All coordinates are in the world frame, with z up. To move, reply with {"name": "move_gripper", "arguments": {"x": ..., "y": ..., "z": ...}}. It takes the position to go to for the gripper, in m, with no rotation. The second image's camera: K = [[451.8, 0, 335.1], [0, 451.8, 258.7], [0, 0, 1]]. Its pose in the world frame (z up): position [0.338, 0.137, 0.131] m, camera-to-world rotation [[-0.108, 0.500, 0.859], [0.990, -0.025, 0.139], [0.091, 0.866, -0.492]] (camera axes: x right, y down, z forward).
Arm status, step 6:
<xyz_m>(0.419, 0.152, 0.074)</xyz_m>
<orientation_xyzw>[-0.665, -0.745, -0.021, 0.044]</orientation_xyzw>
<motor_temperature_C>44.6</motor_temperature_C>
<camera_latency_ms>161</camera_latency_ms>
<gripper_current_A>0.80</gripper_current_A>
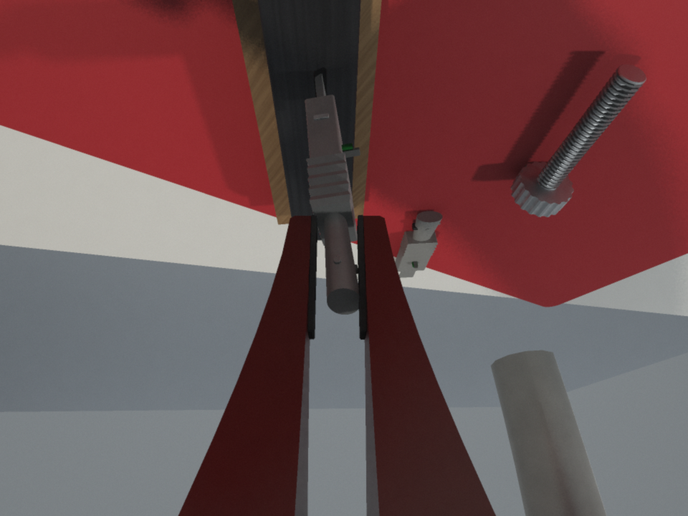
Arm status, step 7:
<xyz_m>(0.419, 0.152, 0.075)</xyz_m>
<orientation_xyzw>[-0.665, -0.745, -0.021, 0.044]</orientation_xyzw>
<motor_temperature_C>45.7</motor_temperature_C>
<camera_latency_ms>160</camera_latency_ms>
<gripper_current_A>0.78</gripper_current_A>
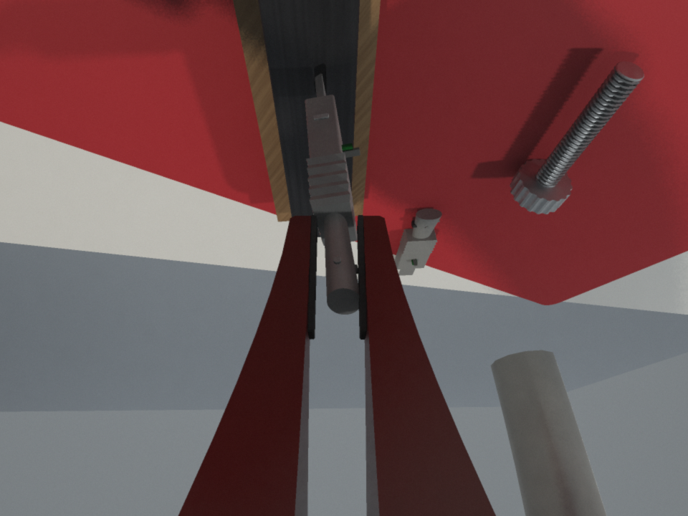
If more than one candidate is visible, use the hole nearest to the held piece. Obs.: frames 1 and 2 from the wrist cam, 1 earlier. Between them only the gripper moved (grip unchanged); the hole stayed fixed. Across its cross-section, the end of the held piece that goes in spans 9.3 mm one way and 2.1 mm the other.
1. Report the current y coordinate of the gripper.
0.152 m
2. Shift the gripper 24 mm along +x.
{"name": "move_gripper", "arguments": {"x": 0.443, "y": 0.152, "z": 0.075}}
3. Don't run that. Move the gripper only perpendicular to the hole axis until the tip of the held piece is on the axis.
{"name": "move_gripper", "arguments": {"x": 0.419, "y": 0.152, "z": 0.075}}
